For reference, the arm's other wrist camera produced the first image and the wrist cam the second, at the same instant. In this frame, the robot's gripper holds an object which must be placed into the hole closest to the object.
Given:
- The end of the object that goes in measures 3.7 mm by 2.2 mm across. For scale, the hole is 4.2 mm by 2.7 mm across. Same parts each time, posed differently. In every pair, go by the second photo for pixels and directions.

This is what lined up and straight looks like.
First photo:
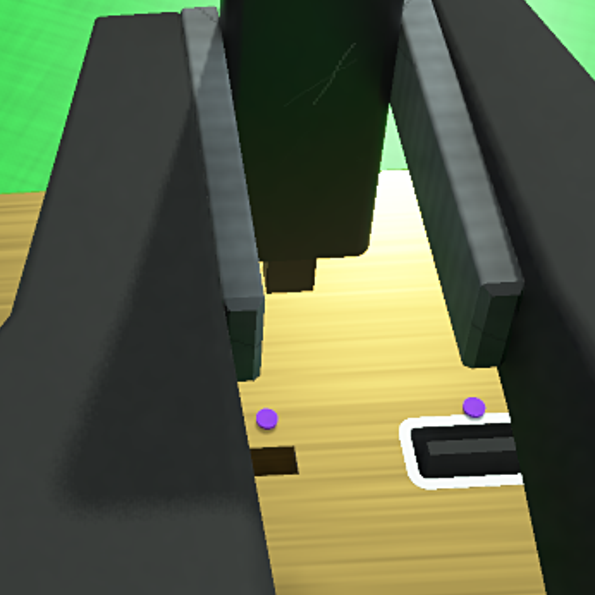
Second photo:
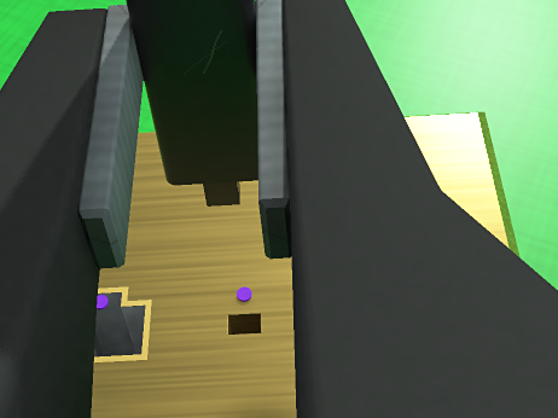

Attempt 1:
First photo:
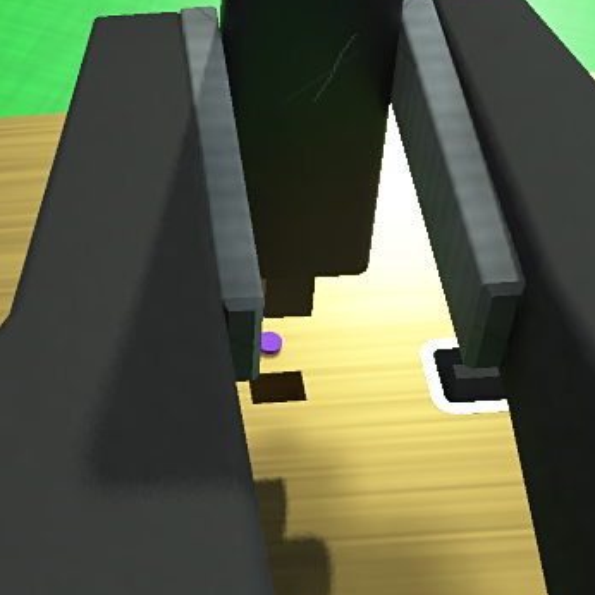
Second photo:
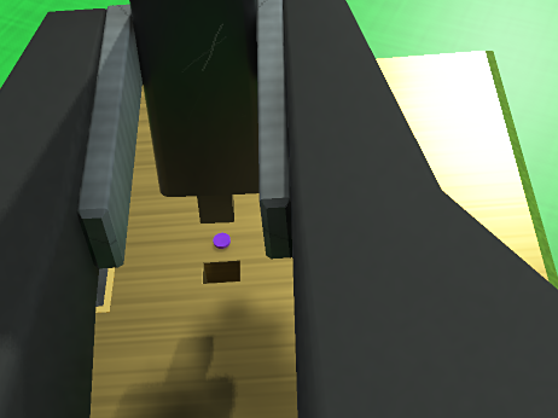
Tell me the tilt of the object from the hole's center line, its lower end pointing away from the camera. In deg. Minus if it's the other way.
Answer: -3

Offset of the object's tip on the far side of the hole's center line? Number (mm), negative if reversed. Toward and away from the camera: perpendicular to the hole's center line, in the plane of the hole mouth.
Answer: +0.9

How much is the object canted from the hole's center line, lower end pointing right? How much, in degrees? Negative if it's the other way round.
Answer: -3

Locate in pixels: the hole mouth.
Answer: (221, 272)

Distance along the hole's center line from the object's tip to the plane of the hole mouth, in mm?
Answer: 8.7 mm

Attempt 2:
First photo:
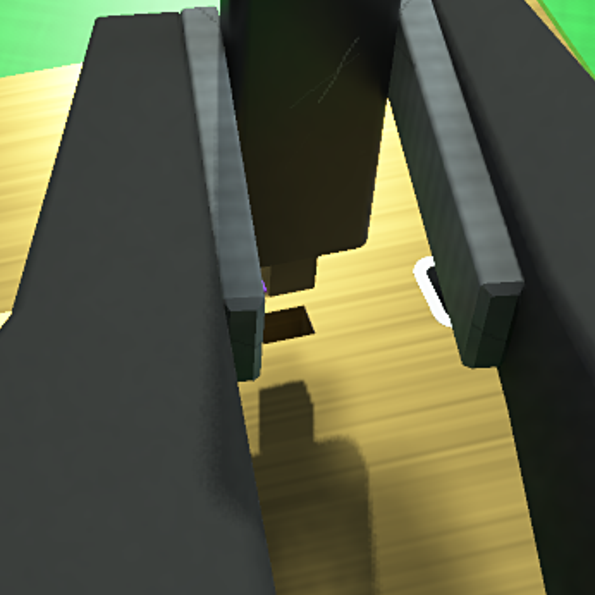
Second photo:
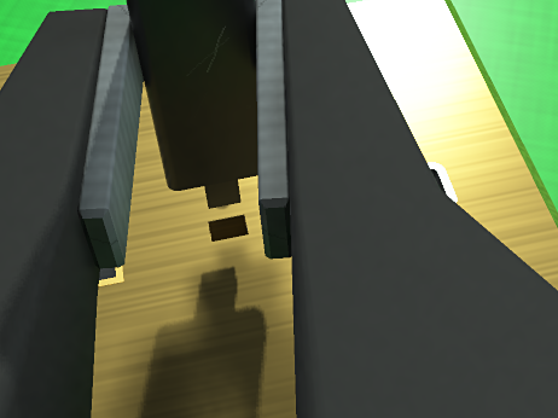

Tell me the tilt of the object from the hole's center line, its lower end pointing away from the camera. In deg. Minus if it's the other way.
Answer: 0

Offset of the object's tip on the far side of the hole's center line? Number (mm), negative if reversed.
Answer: +0.1

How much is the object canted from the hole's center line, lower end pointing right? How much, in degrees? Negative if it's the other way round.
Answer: 0

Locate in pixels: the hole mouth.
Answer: (228, 228)

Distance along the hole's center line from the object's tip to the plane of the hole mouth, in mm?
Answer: 5.4 mm

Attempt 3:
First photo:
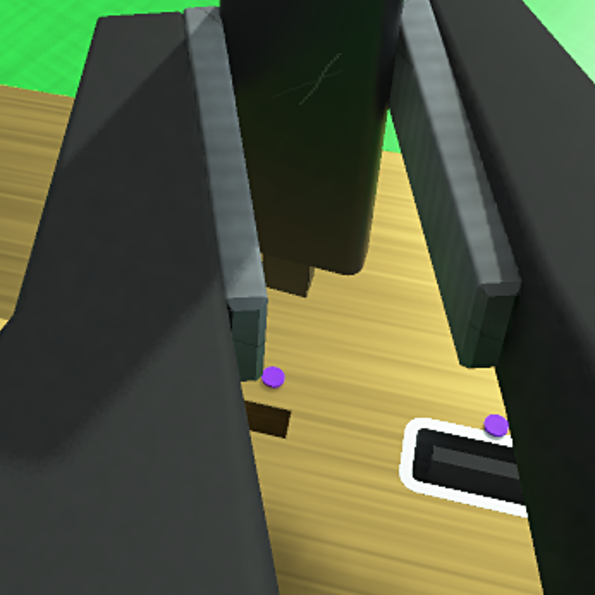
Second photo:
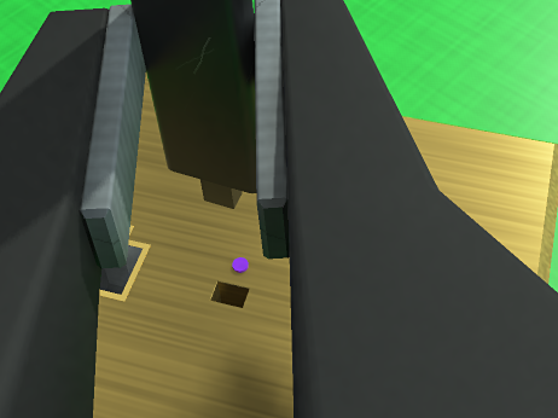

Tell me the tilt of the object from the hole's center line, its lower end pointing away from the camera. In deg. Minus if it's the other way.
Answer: 0

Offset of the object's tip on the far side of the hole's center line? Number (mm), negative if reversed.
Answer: +0.2

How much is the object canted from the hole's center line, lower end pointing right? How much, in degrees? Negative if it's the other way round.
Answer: 0

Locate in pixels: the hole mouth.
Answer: (229, 294)

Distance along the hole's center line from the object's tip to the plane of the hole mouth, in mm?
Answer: 18.9 mm
